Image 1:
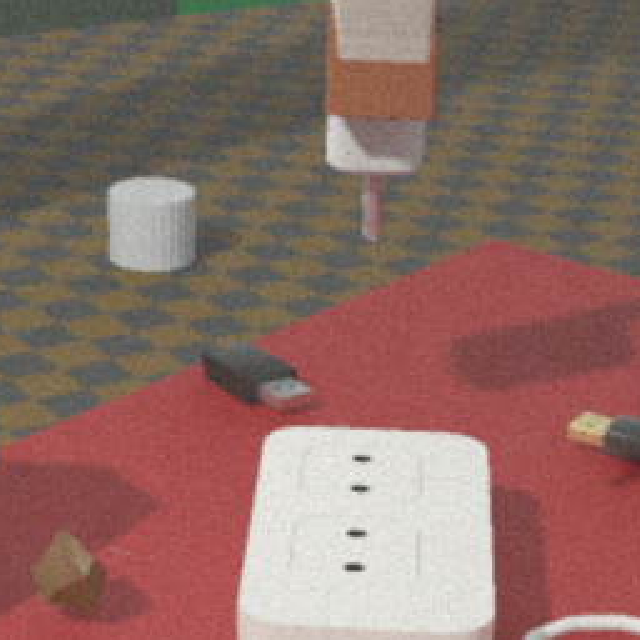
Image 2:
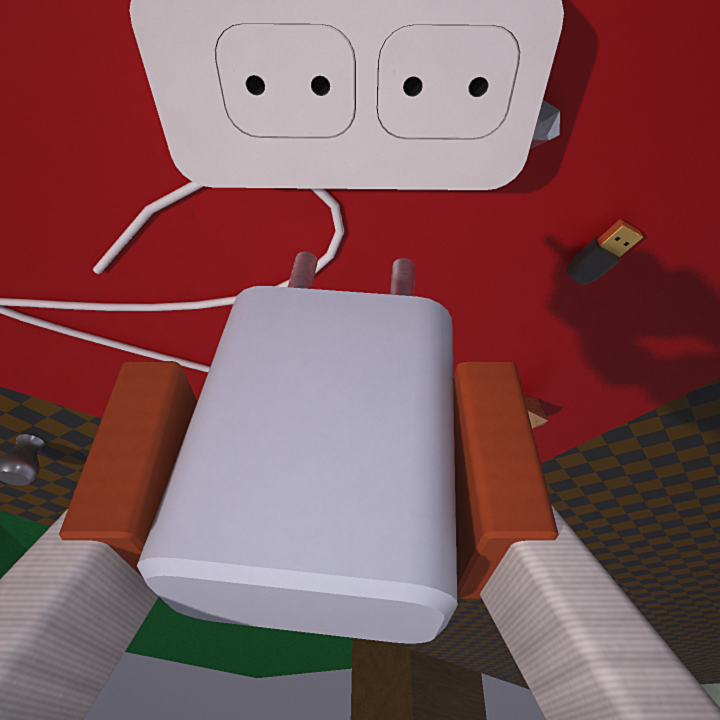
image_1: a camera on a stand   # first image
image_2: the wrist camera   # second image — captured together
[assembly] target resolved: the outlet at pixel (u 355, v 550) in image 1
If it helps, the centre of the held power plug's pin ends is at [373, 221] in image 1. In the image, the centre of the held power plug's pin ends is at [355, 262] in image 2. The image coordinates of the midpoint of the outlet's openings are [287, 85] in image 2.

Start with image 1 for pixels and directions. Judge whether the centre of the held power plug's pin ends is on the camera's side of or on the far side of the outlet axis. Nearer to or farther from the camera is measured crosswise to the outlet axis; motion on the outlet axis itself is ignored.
far side
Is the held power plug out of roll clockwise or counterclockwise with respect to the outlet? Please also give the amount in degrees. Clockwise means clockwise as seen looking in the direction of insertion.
0 degrees
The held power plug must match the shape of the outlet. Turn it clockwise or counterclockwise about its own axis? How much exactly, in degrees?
0 degrees
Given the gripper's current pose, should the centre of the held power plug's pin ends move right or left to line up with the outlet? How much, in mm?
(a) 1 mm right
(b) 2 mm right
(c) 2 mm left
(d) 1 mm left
d
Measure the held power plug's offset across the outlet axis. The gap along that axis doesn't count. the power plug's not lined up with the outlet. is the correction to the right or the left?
to the left
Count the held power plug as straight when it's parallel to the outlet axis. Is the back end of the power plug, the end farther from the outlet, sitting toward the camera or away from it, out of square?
Toward the camera
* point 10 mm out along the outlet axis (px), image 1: [357, 513]
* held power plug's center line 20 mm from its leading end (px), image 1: [376, 143]
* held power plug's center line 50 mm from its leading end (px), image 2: [315, 504]
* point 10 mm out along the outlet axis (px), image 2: [284, 101]
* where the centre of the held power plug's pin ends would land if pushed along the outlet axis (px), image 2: [361, 87]
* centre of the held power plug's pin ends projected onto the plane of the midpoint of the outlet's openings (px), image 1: [360, 513]
